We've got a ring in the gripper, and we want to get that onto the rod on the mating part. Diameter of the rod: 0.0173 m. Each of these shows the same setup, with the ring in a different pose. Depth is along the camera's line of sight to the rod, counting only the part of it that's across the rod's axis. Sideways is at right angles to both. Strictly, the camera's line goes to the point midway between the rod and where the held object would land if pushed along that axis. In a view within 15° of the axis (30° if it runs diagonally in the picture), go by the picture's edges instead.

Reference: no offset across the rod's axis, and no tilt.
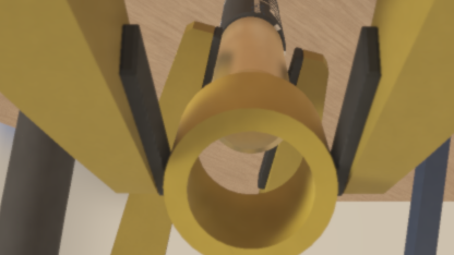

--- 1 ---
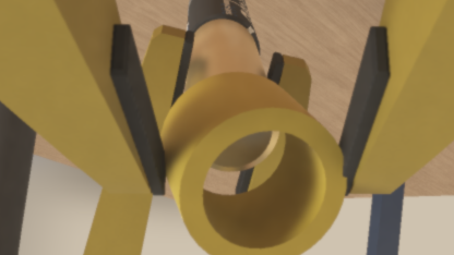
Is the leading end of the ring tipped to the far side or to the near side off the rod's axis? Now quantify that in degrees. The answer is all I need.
near side, 1.3 deg

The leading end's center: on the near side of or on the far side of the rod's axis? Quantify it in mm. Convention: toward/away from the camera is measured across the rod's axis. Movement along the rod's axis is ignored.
far side, 2 mm

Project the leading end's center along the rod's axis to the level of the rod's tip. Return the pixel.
(232, 138)

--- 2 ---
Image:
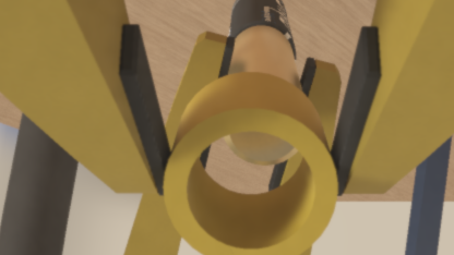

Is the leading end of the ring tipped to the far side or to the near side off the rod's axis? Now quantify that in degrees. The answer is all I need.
0.0 deg

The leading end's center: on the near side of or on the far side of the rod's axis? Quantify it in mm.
near side, 2 mm

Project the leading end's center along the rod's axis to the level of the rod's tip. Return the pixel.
(250, 117)

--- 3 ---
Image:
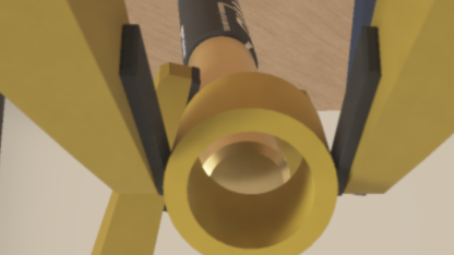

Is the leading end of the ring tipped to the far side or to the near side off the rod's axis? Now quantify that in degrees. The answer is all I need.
far side, 8.5 deg

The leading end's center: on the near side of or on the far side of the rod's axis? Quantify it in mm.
near side, 10 mm

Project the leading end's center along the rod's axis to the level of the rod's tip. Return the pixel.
(248, 135)

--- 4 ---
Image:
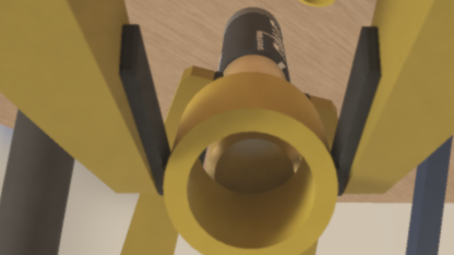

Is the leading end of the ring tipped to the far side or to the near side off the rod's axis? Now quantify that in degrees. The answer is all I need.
0.0 deg

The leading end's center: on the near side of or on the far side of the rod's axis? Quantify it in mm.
near side, 6 mm

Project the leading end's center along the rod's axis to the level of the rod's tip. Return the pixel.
(250, 144)

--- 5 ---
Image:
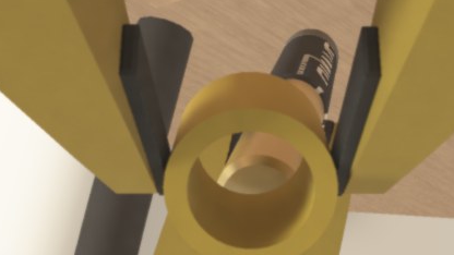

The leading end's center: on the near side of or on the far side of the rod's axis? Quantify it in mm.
near side, 11 mm

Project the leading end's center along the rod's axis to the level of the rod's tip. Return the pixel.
(254, 136)

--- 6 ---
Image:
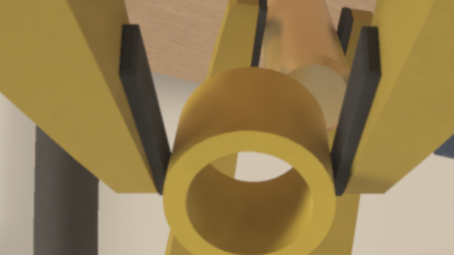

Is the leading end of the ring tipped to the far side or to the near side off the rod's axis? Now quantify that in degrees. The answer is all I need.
near side, 1.5 deg

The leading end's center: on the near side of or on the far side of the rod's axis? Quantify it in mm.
near side, 3 mm

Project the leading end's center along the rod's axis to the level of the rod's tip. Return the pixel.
(250, 92)
